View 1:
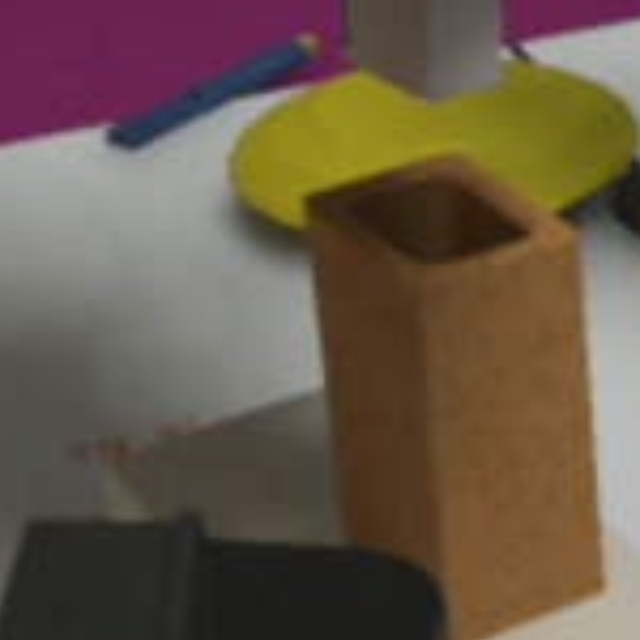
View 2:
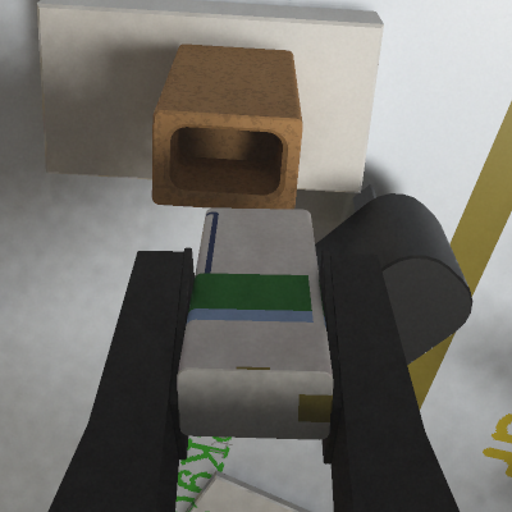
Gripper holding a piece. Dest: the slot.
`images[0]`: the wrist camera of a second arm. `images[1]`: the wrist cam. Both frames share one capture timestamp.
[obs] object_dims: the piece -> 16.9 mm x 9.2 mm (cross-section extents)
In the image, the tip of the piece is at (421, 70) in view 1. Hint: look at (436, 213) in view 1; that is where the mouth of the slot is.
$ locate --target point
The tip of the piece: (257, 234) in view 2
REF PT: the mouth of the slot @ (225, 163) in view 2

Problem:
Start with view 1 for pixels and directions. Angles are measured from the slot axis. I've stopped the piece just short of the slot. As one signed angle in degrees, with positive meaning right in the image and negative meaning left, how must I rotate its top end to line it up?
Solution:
-3°
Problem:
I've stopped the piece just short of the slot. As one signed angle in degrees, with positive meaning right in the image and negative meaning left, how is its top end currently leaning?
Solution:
3°
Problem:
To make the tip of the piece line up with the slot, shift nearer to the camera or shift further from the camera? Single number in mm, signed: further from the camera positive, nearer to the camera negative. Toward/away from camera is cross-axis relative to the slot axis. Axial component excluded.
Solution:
7.1
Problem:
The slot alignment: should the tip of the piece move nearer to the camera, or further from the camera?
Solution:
further
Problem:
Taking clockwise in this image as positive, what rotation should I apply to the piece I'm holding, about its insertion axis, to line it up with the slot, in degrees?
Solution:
+3°
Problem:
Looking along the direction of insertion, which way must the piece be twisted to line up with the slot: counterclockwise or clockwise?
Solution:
clockwise
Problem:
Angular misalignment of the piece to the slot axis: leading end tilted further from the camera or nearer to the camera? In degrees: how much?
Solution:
2 degrees nearer
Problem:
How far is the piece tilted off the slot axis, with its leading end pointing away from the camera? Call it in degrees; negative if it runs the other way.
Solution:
-2
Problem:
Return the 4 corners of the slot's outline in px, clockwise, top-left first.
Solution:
(336, 196), (444, 164), (541, 230), (427, 266)
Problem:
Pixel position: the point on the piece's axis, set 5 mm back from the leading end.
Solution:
(418, 22)
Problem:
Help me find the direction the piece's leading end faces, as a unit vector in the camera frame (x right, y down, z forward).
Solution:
[0.04, 0.93, 0.36]
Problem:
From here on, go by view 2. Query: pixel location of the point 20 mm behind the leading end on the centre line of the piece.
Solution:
(256, 303)
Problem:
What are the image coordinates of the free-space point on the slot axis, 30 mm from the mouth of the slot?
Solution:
(215, 252)
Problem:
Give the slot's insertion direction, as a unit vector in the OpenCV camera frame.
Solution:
[0.04, -0.39, 0.92]
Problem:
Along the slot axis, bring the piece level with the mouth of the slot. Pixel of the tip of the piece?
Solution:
(258, 181)
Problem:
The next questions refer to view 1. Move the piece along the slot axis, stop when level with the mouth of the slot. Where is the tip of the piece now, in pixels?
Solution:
(438, 242)
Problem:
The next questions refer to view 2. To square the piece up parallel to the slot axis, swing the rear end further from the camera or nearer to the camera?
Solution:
further
